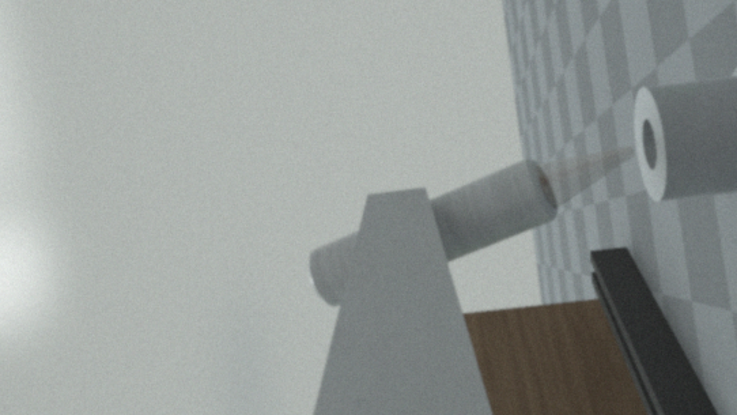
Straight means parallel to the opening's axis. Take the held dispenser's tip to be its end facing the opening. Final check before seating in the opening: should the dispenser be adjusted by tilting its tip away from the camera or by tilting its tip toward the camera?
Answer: It should be adjusted by tilting its tip 16° away from the camera.
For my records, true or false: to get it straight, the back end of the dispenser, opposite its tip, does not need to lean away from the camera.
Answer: True
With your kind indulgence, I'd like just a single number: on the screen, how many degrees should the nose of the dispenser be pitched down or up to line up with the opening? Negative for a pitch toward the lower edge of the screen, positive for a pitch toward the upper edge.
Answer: -16°
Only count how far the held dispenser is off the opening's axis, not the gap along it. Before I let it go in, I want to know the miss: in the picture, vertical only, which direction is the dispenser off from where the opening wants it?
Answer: Down
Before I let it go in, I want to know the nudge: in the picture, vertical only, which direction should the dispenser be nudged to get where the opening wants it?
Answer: Up
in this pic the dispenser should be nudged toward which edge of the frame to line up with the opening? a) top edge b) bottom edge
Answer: a
